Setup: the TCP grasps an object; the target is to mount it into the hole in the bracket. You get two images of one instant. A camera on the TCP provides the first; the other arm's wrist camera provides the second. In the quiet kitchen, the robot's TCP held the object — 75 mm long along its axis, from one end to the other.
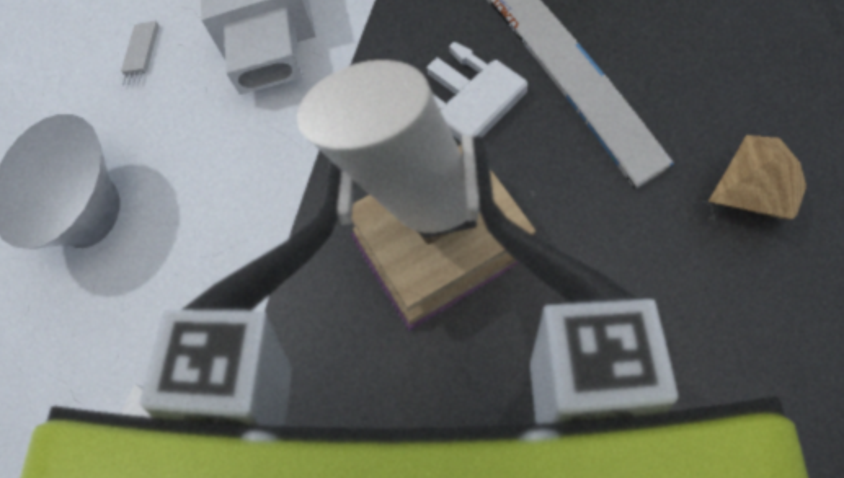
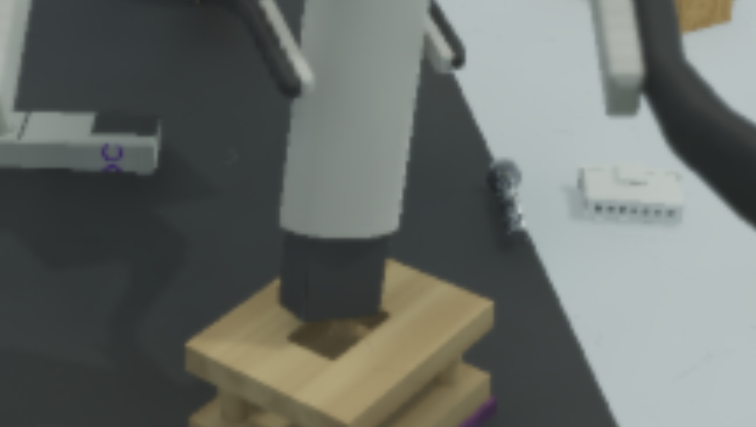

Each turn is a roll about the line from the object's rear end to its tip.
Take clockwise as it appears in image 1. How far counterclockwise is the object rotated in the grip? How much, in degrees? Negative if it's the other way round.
+7.8
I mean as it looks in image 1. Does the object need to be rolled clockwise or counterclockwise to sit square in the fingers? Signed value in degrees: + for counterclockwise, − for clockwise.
-7.8
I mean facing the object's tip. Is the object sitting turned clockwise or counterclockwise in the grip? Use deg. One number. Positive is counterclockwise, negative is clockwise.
-7.8
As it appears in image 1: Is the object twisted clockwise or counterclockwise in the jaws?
counterclockwise
